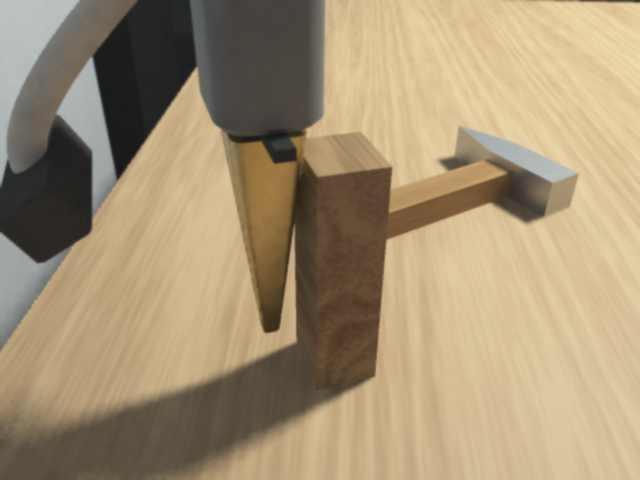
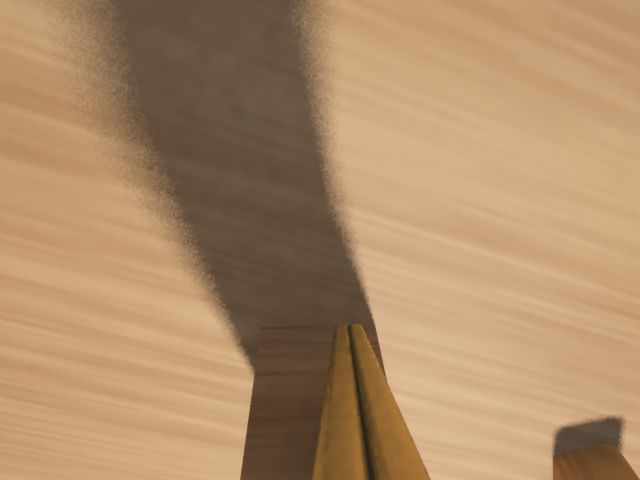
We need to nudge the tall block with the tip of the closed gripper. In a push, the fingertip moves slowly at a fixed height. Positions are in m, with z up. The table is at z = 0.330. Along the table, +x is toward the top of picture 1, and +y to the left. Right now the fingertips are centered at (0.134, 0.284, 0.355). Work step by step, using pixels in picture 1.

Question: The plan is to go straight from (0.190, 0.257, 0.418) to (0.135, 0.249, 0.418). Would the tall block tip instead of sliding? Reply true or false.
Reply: Center of mass: (337, 267)
Path: (321, 175) to (339, 227)
The push is 0.088 m up, and the edge of the base is 0.021 m past the center of mass.
Tipping takes table friction over about 0.2, and most tables have more.
Answer: true
